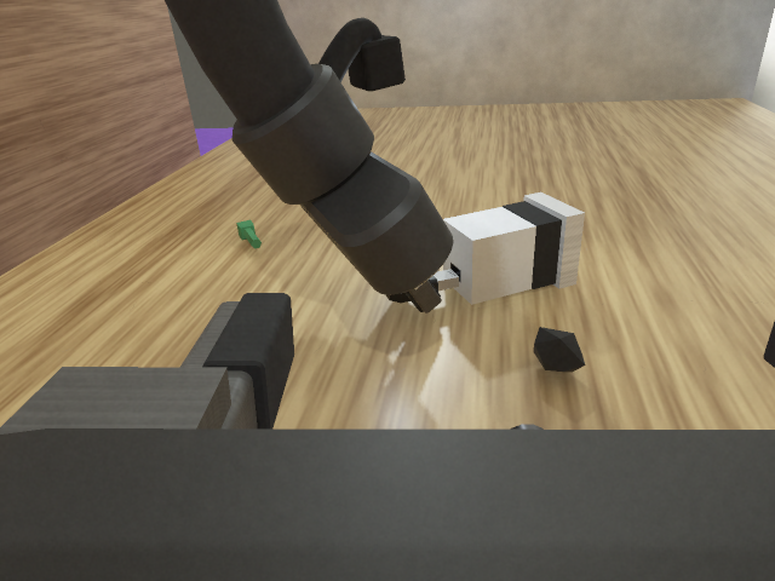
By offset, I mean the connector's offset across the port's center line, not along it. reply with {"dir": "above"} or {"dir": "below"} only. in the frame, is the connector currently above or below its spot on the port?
{"dir": "below"}
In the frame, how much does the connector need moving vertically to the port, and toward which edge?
3.2 mm, toward the top edge
